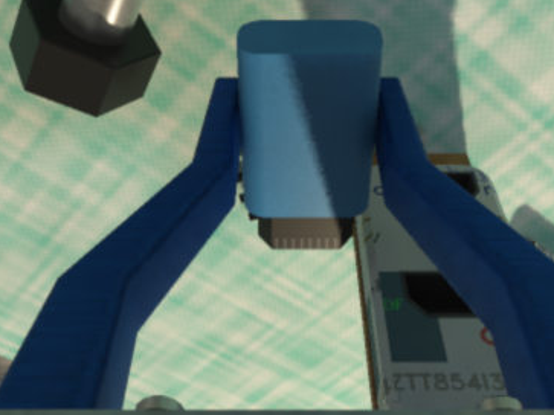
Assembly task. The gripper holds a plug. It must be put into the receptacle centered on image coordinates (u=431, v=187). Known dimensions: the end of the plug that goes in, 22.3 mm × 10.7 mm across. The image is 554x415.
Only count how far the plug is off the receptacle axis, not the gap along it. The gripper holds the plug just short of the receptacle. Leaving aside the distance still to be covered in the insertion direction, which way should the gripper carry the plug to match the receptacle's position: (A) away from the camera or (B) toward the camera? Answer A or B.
A
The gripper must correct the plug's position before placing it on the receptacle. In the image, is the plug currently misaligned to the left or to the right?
To the left
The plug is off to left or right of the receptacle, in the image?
Left
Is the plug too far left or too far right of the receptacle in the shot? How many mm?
Left, 29.8 mm
